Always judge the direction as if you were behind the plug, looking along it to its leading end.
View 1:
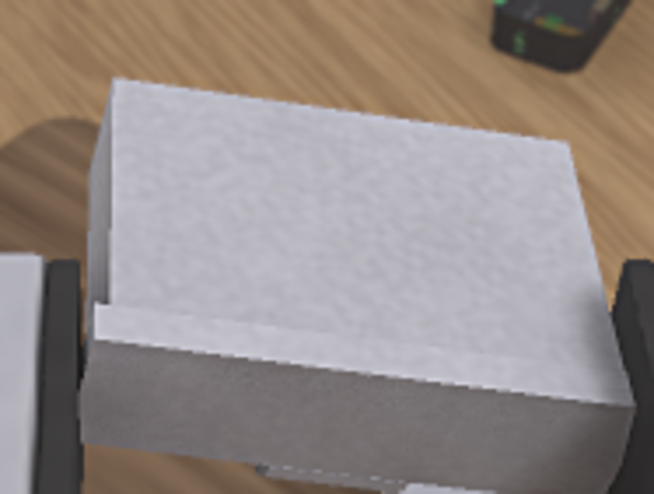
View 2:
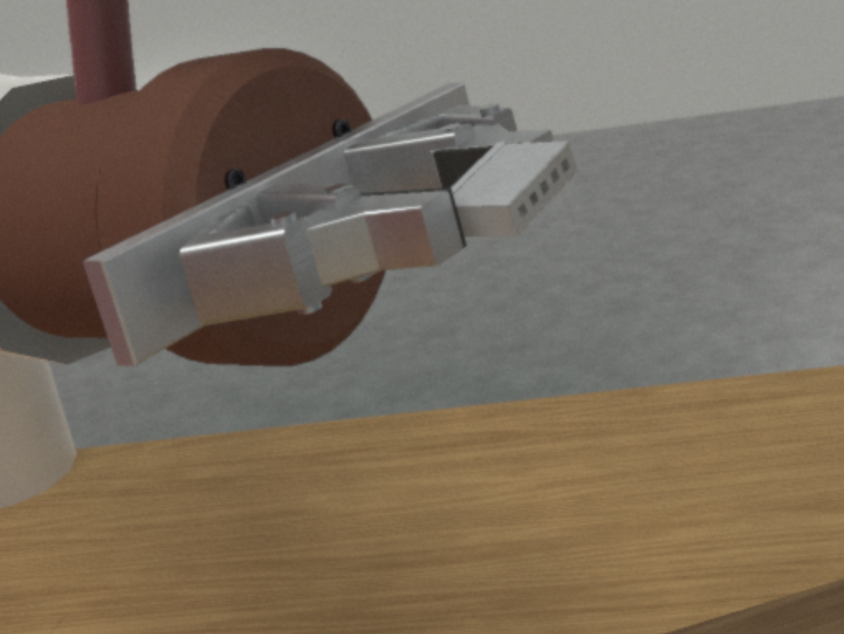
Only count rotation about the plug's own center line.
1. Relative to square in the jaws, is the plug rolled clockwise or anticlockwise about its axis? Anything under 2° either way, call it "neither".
clockwise
